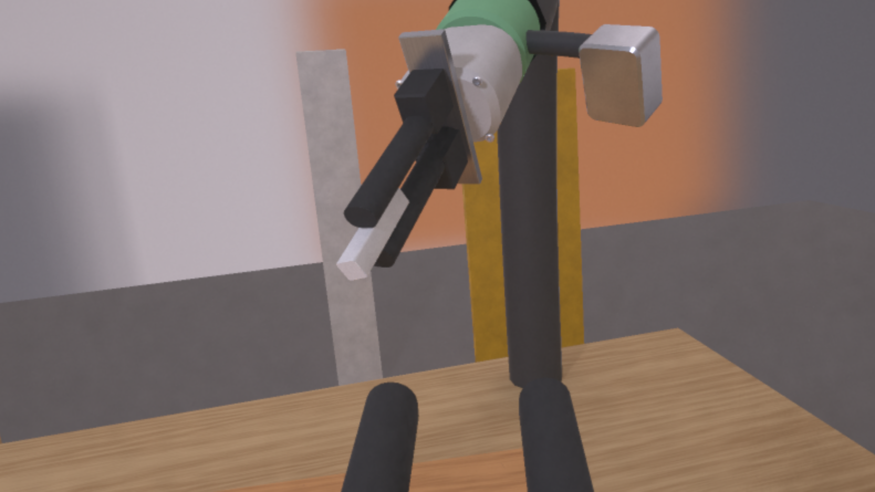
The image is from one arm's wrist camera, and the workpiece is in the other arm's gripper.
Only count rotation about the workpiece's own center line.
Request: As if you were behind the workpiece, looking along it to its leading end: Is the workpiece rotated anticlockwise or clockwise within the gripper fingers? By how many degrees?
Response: 18 degrees clockwise
